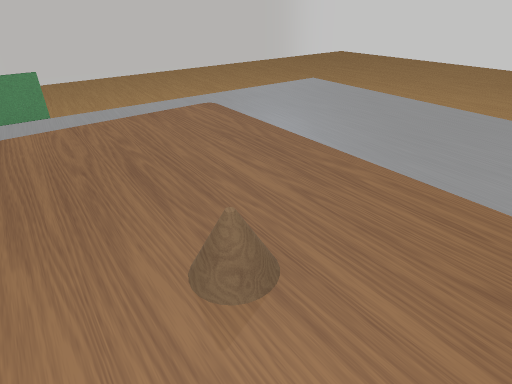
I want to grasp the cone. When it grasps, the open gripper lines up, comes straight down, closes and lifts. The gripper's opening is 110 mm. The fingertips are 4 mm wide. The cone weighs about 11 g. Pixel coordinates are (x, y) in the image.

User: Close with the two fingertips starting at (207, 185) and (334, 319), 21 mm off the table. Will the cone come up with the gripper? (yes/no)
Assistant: no
